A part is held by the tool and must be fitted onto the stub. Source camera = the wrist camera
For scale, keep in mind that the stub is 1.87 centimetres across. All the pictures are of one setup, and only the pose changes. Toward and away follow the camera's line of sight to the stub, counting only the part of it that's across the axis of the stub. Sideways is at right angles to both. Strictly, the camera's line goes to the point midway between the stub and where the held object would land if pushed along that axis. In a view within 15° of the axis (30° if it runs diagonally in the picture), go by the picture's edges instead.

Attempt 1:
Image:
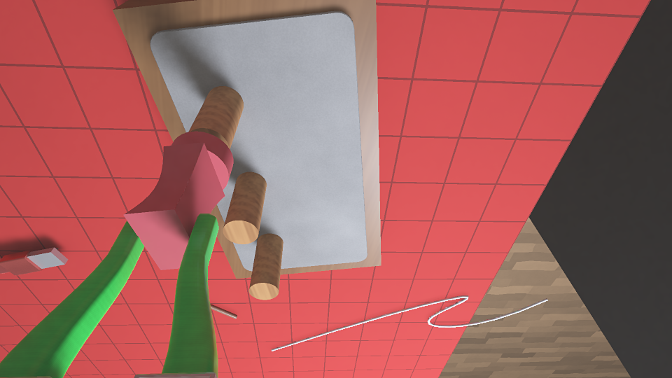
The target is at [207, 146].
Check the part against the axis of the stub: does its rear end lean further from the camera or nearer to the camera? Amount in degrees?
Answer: 0 degrees

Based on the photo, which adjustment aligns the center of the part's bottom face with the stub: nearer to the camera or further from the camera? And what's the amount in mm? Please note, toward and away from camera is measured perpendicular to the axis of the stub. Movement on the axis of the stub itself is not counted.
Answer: 0 mm
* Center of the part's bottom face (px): [202, 157]

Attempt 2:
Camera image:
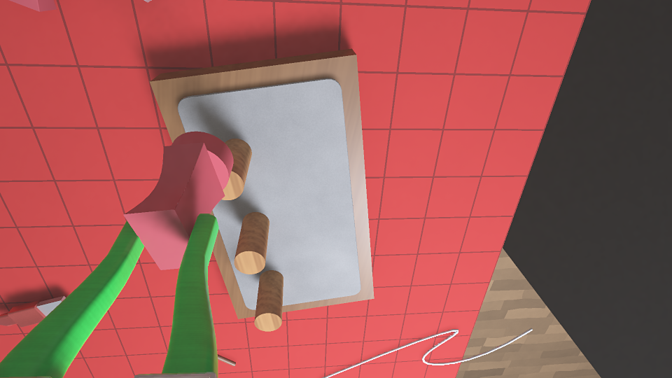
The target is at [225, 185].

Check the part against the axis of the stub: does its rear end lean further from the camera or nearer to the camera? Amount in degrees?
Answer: 10 degrees further

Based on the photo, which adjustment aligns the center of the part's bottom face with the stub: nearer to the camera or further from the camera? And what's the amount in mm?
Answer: 26 mm further
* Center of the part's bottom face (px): [202, 157]

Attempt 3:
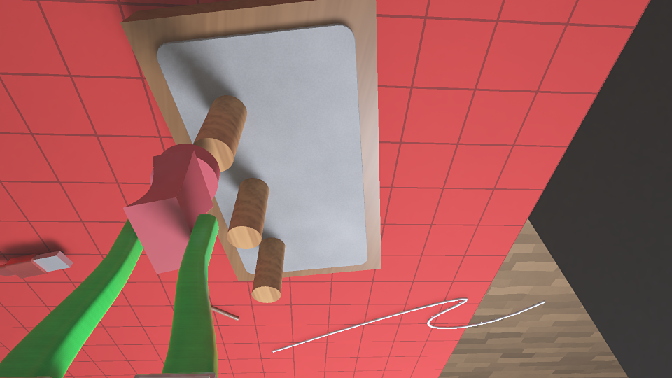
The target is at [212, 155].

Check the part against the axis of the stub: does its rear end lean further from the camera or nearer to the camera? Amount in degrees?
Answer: 13 degrees nearer

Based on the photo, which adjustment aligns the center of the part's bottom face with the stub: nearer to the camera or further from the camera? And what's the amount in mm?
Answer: 4 mm nearer
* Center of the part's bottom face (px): [189, 170]

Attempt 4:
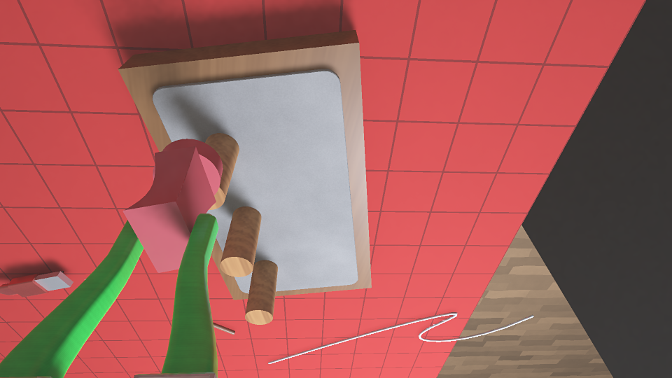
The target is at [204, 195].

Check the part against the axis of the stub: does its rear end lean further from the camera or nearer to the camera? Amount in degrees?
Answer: 9 degrees nearer

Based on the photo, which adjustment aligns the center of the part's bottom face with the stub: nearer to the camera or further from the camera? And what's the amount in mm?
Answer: 19 mm further
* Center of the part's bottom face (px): [191, 165]

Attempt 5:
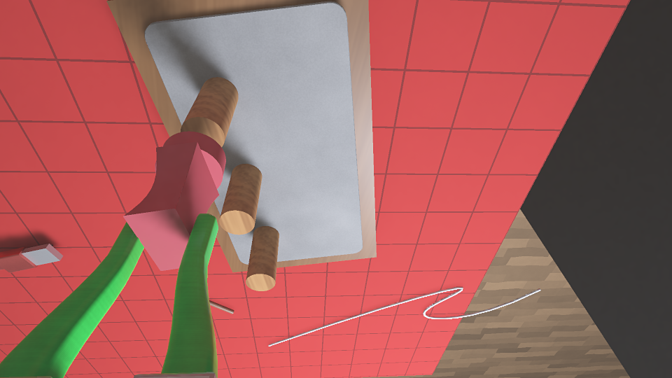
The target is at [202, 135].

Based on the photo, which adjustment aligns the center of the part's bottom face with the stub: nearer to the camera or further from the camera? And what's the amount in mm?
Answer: 3 mm nearer
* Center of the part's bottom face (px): [194, 157]

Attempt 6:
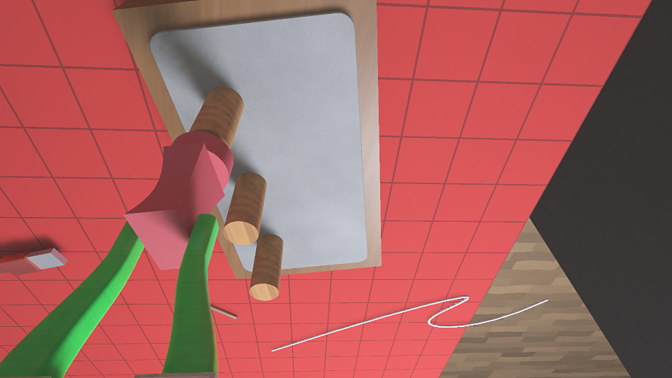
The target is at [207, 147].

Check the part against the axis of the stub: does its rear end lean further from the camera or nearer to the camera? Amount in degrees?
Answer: 0 degrees

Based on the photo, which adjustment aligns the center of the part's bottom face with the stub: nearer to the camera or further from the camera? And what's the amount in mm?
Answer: 0 mm
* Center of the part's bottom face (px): [202, 157]

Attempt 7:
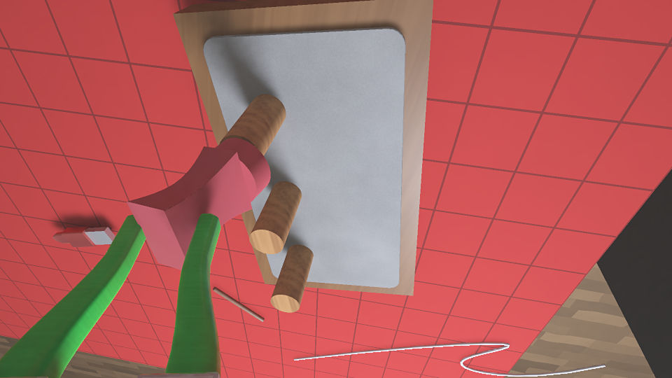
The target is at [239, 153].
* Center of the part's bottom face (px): [244, 164]

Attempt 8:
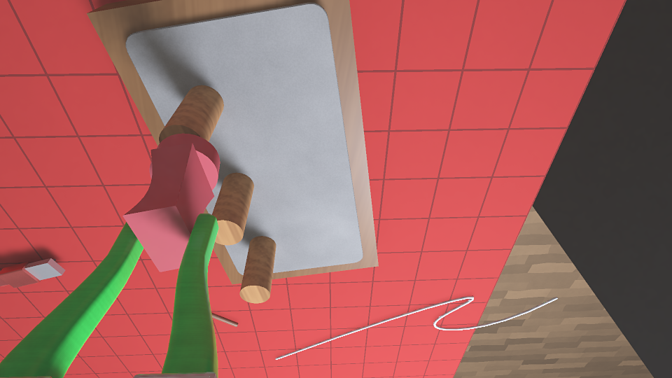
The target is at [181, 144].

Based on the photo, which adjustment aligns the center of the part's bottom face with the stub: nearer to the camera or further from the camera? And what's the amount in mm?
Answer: 0 mm
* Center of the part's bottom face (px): [188, 159]
